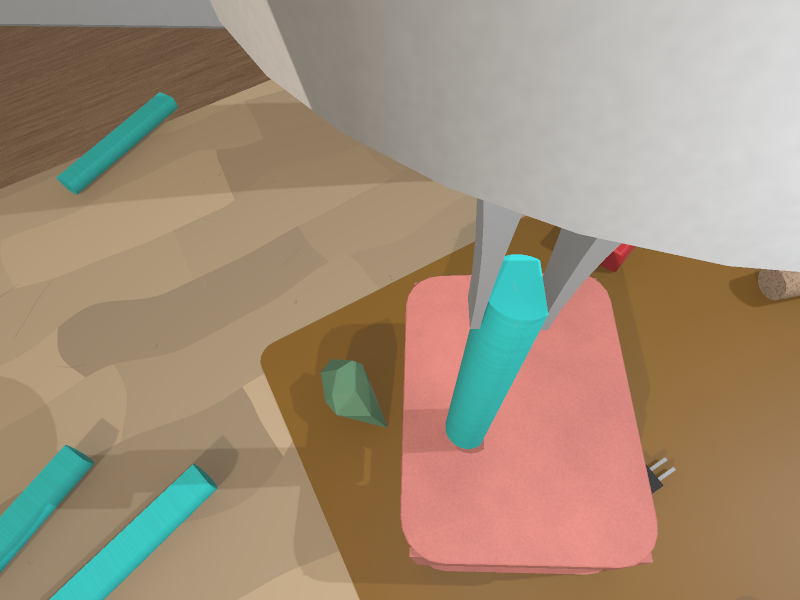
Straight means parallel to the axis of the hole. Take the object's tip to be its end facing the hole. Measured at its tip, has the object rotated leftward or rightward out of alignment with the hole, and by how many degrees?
Leftward, 5.4°
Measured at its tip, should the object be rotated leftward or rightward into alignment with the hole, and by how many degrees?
Rightward, 5.4°
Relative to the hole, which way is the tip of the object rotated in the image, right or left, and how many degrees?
Left, 5.4 degrees
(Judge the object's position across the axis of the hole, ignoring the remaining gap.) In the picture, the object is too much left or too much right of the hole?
Too much left
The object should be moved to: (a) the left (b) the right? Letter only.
b
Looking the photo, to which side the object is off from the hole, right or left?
Left
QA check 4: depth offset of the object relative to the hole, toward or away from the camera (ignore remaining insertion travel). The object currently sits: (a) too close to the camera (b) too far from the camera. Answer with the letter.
b
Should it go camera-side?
Yes.
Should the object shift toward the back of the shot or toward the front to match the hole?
Toward the front
